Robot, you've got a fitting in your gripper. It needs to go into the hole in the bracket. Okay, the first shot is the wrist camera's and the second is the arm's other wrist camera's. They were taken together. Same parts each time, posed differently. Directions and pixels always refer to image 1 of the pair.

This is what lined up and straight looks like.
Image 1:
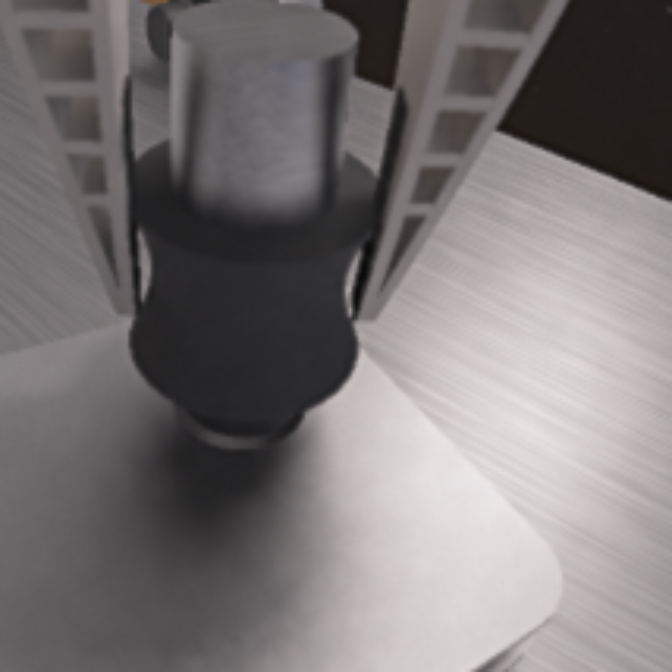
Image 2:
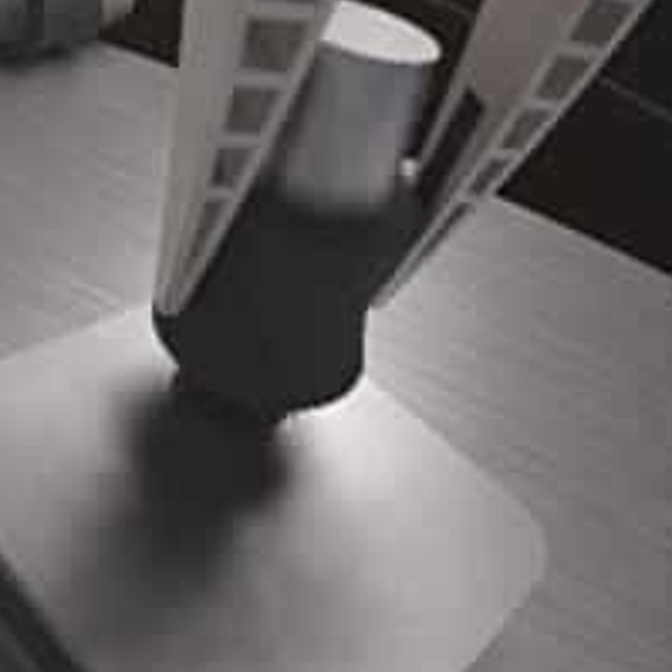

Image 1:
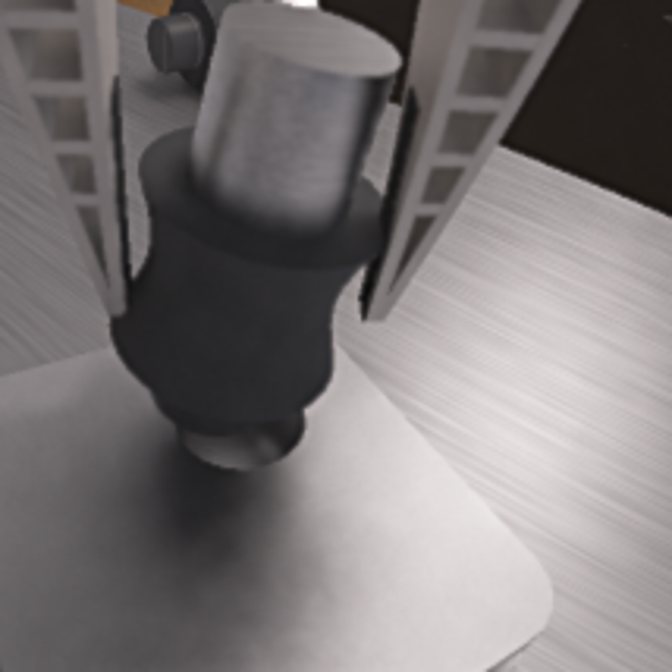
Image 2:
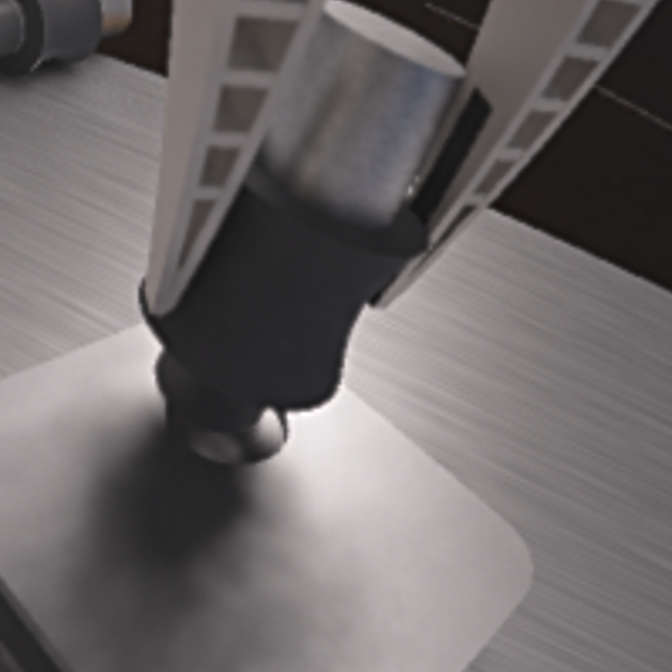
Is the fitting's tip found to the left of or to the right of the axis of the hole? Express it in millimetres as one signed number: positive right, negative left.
-5.7
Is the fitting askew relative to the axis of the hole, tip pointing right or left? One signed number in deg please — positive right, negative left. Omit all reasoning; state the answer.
-10.5
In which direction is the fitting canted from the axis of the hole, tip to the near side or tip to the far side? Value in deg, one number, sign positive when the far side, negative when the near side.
-0.5
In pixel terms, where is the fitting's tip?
(206, 392)
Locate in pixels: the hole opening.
(240, 418)
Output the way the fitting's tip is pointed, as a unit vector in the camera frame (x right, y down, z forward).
[-0.23, 0.85, 0.48]

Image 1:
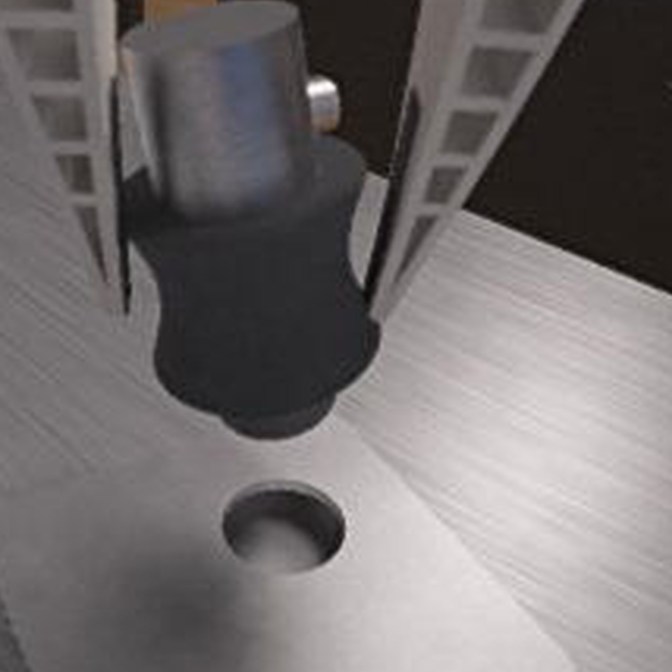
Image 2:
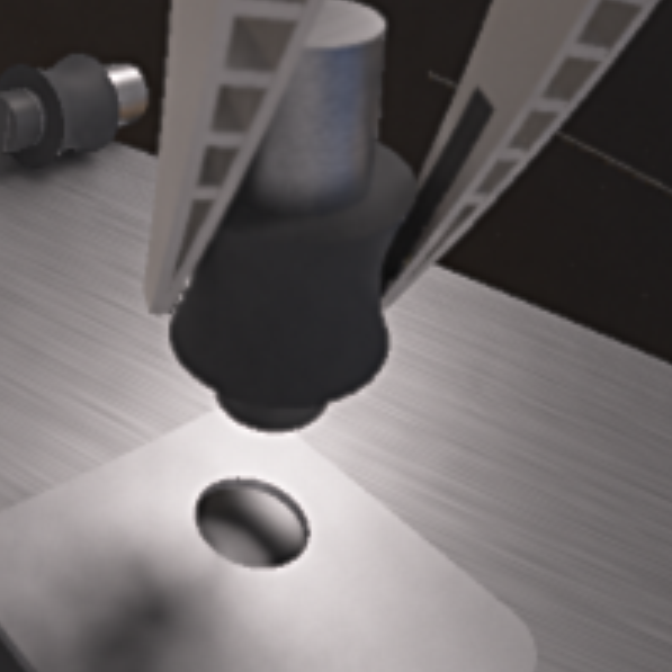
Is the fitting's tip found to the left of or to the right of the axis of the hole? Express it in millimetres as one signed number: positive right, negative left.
-3.8
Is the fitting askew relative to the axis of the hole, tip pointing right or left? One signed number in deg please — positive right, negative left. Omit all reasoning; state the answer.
11.8
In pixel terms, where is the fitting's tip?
(276, 400)
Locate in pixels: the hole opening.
(284, 524)
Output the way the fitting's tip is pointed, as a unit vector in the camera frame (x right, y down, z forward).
[0.16, 0.89, 0.42]

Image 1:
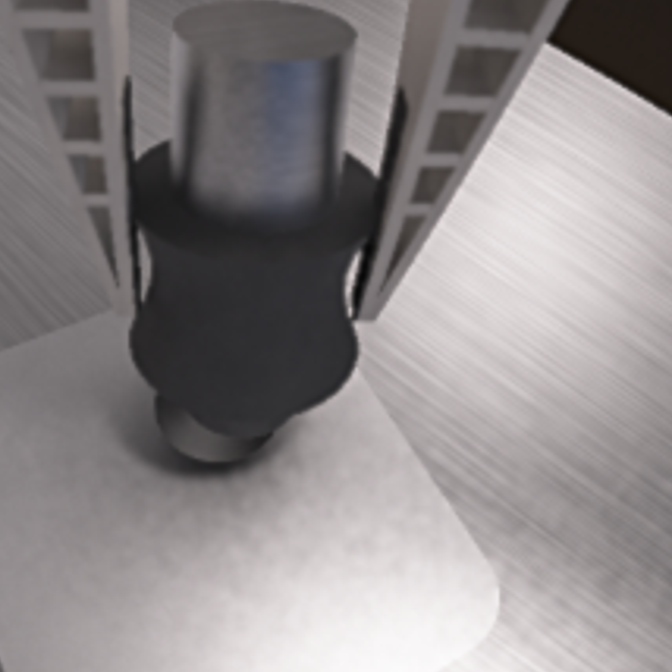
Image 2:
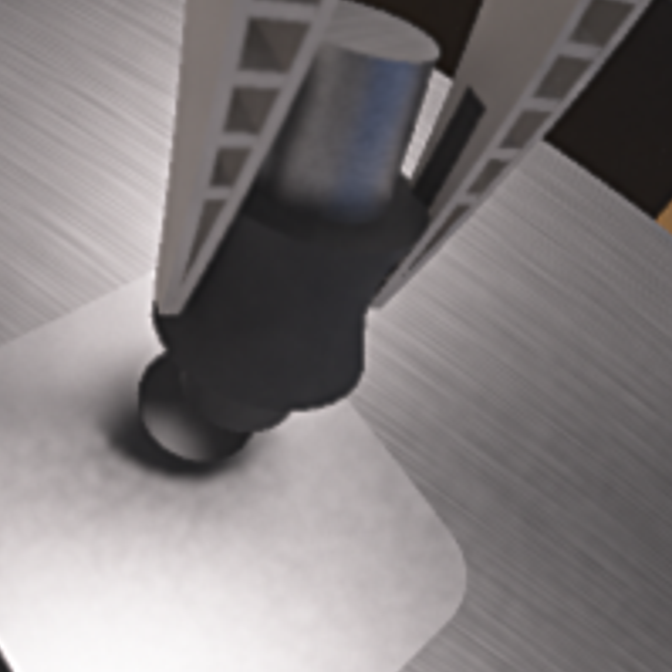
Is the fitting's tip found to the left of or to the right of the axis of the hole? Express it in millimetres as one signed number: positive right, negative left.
3.6
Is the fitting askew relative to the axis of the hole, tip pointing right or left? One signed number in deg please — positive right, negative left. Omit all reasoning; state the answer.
-0.1
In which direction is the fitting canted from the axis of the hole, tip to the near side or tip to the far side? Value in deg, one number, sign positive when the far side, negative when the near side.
-18.0
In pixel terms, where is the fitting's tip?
(240, 395)
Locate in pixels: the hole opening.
(218, 402)
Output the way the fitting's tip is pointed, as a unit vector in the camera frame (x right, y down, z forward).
[-0.04, 0.87, 0.50]

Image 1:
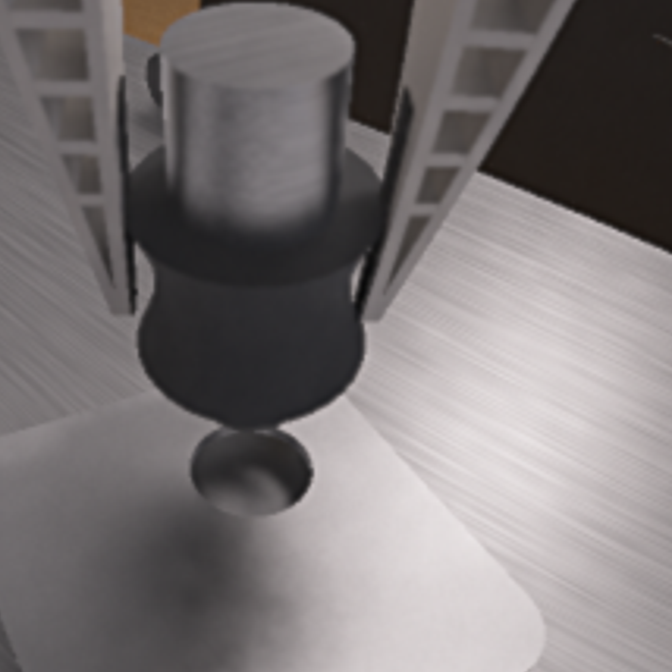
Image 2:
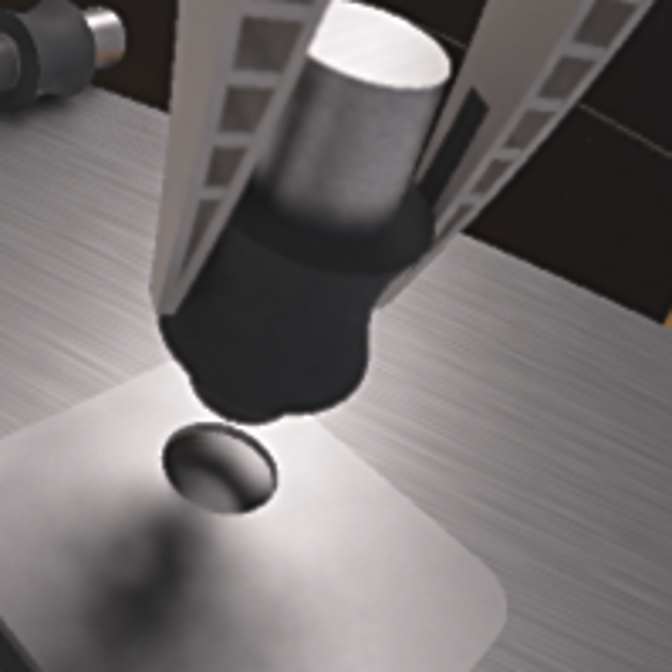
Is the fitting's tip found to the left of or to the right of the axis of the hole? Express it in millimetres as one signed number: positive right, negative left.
-1.4
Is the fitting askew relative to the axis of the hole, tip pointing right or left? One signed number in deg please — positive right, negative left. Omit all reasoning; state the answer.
2.1
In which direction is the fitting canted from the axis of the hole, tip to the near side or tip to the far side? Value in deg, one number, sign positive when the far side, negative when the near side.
6.0
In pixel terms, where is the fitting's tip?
(250, 386)
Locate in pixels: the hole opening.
(251, 467)
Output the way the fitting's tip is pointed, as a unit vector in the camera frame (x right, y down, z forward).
[0.00, 0.81, 0.58]
